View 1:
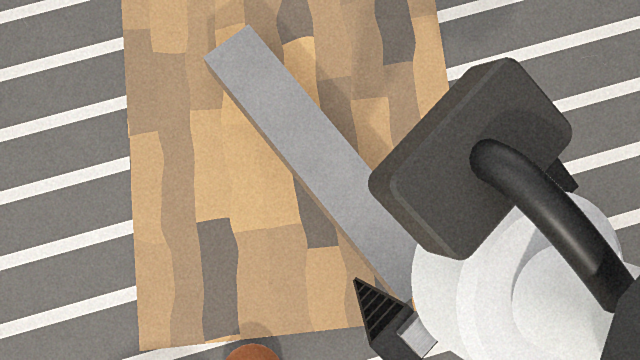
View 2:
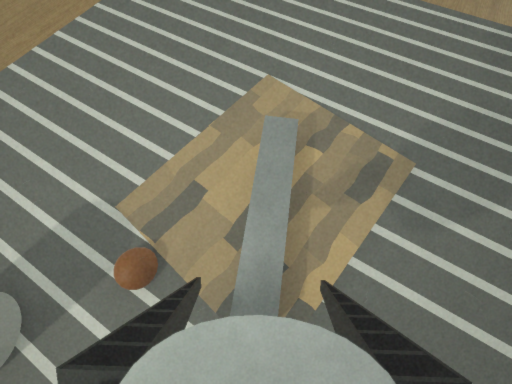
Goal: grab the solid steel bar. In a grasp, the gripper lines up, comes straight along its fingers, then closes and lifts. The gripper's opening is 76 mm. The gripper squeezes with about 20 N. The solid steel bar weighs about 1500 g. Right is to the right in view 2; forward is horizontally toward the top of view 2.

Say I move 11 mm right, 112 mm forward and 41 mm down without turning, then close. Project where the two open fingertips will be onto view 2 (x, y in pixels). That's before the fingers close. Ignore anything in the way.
(233, 161) and (309, 162)

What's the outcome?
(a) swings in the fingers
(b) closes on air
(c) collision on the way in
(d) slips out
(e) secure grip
b
